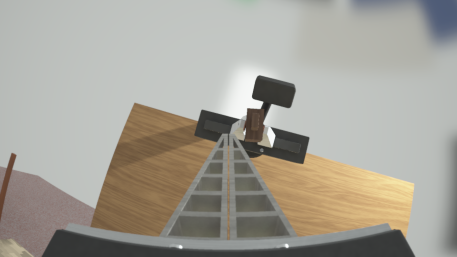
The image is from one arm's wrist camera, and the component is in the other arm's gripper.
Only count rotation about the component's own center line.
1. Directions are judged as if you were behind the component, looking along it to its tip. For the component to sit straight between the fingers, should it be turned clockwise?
no
